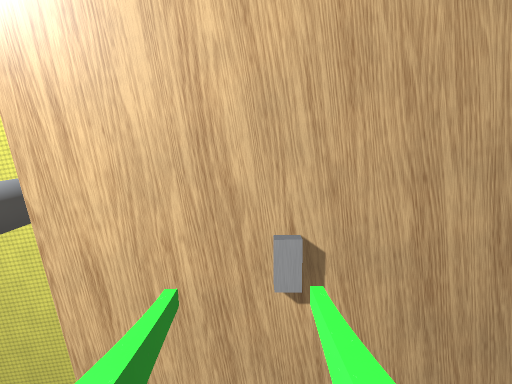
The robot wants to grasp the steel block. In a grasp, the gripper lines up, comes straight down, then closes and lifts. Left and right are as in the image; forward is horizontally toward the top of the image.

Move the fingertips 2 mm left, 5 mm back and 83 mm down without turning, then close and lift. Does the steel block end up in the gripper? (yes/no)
no
